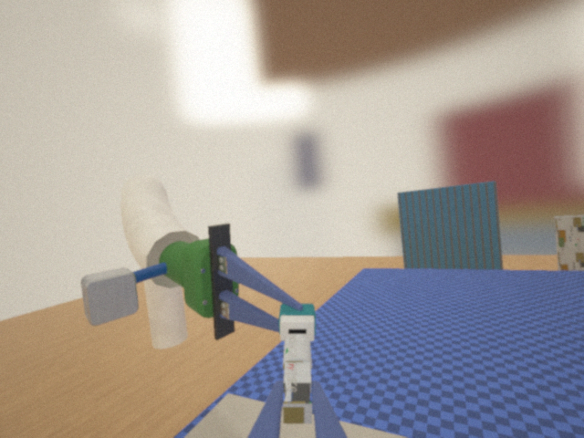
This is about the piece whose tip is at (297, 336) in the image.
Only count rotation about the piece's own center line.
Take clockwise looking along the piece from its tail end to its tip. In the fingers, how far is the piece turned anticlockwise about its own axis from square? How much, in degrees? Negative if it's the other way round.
0
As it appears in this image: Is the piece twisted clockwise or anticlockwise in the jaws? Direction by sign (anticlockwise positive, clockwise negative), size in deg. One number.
0
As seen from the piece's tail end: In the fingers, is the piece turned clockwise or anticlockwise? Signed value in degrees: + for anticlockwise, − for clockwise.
0
